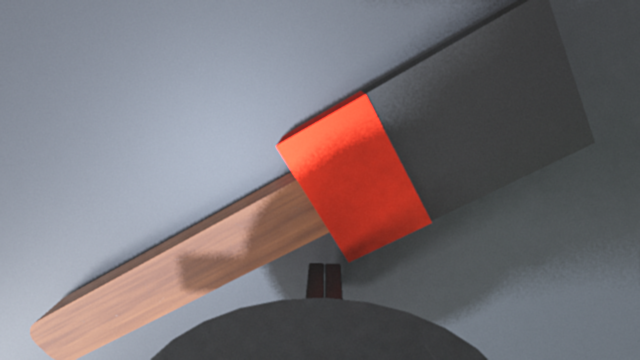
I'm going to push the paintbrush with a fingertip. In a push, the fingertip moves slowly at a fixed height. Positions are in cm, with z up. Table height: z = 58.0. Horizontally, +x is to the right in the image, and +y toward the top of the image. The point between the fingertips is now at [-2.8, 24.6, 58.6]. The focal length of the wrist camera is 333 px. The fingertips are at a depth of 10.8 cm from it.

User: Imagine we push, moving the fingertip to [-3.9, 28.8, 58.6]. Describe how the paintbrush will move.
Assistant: It slides, and turns clockwise by about 20° (seen from above).

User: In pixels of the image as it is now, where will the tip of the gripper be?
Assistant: [286, 161]

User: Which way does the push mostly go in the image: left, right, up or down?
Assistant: up

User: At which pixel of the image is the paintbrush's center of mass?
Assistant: [309, 201]

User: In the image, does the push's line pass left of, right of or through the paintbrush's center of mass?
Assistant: Left of it

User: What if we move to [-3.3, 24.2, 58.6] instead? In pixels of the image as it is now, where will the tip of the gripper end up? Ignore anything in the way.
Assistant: [309, 297]

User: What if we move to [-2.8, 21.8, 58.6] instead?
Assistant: [323, 355]

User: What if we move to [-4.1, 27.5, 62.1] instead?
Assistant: [259, 276]

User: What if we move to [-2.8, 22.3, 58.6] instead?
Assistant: [324, 344]

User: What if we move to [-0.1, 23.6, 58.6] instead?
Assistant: [406, 314]
